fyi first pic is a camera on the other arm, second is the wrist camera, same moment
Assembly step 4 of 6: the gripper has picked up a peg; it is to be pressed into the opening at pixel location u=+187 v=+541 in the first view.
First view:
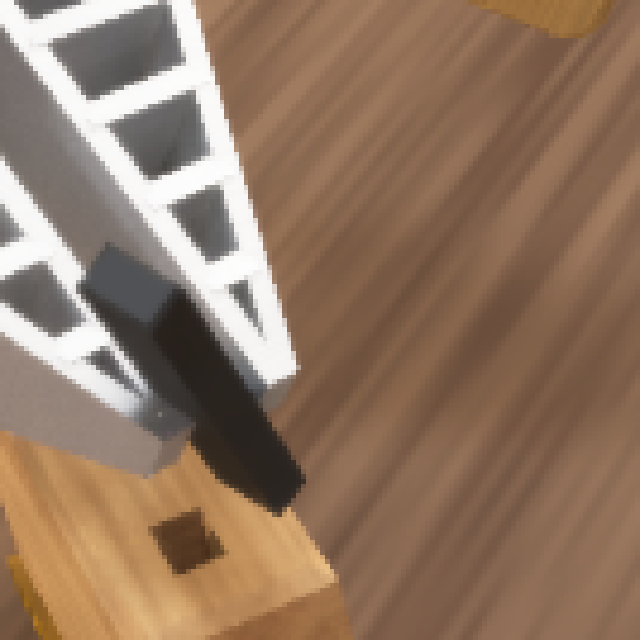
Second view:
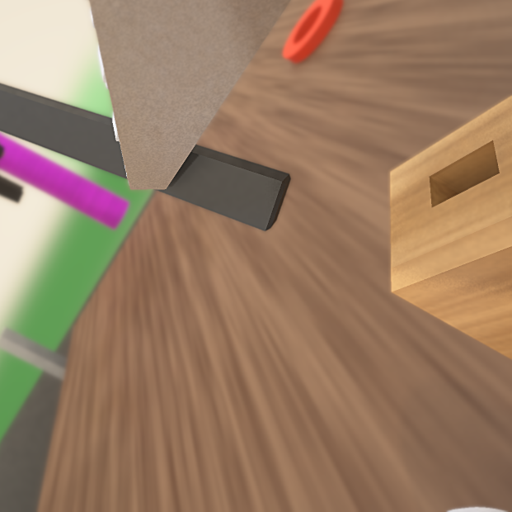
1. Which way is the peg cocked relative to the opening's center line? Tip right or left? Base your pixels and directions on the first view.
Right

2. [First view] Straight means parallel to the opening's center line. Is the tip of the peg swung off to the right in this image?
Yes.

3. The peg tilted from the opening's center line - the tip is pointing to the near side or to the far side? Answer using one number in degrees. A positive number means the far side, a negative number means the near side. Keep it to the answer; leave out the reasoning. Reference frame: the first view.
31

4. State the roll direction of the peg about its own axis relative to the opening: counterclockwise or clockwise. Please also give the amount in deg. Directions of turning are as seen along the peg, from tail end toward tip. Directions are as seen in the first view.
Counterclockwise, 26°

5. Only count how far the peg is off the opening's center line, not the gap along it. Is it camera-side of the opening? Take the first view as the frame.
Yes.
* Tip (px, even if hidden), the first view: (263, 480)
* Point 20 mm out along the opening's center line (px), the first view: (142, 387)
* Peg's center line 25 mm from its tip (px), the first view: (206, 398)
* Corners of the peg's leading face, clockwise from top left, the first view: (246, 449), (300, 482), (279, 512), (225, 479)
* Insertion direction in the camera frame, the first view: [0.08, 0.79, 0.61]
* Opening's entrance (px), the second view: (461, 174)
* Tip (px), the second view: (281, 203)
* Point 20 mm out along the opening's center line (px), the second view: (318, 90)
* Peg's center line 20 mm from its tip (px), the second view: (144, 156)
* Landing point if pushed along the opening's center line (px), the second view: (374, 256)
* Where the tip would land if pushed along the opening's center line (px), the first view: (292, 592)

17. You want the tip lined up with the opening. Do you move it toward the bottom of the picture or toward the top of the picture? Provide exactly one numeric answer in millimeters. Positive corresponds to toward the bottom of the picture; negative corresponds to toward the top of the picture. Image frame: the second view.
-13.5

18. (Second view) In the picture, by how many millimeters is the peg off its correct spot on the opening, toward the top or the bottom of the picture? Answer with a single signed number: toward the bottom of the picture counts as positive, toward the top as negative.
+13.5 mm

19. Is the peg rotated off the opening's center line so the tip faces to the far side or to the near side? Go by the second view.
Near side

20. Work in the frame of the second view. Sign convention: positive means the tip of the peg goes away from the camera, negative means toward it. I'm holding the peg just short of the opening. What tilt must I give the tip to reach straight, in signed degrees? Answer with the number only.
28

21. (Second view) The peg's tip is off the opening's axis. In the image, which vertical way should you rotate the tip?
Down

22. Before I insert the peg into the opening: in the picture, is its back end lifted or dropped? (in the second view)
Dropped
